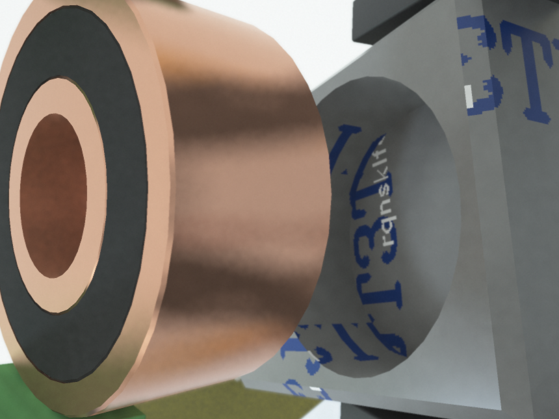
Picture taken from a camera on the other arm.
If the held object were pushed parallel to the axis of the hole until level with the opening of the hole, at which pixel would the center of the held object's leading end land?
(356, 215)
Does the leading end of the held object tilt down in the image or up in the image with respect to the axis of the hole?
Up
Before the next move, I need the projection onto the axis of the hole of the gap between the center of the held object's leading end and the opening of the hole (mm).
25.8 mm
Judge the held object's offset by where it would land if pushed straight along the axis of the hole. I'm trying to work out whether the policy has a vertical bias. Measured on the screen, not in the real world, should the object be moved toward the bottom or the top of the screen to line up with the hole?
Bottom
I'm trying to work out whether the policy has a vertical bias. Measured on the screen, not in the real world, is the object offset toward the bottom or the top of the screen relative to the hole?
Top
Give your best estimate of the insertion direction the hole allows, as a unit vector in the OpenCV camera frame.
[0.87, 0.06, 0.48]
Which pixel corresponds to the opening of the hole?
(344, 226)
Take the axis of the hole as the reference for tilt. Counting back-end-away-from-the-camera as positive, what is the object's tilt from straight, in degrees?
-15 degrees
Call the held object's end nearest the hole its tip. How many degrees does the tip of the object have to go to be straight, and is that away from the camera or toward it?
15°, toward the camera
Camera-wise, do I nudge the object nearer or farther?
farther
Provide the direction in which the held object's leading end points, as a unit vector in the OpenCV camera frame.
[0.72, 0.00, 0.69]
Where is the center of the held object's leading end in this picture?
(194, 201)
